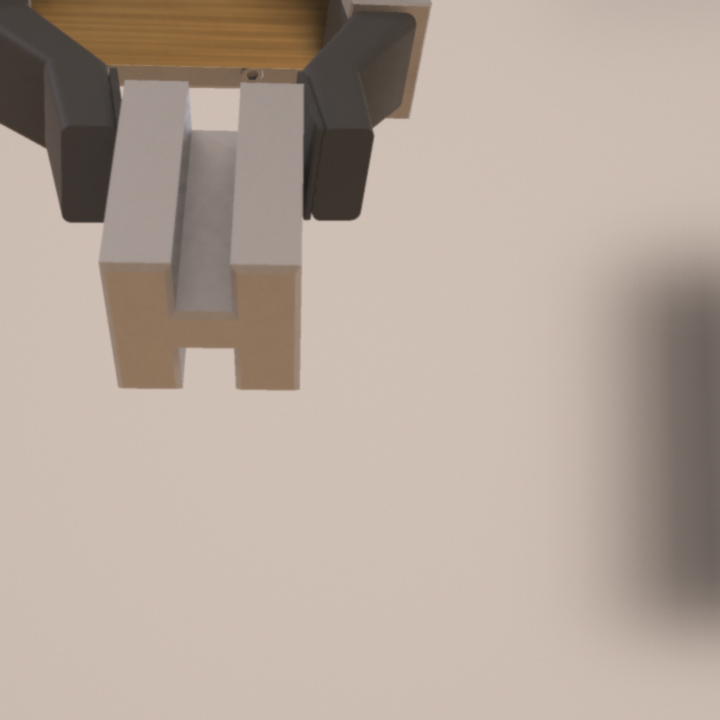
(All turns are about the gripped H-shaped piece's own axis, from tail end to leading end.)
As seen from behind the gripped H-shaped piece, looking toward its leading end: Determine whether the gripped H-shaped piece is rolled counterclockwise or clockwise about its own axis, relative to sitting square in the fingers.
Clockwise
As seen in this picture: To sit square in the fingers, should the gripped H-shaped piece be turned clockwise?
Yes
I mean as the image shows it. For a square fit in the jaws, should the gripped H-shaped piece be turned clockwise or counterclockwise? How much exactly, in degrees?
Clockwise, 7°
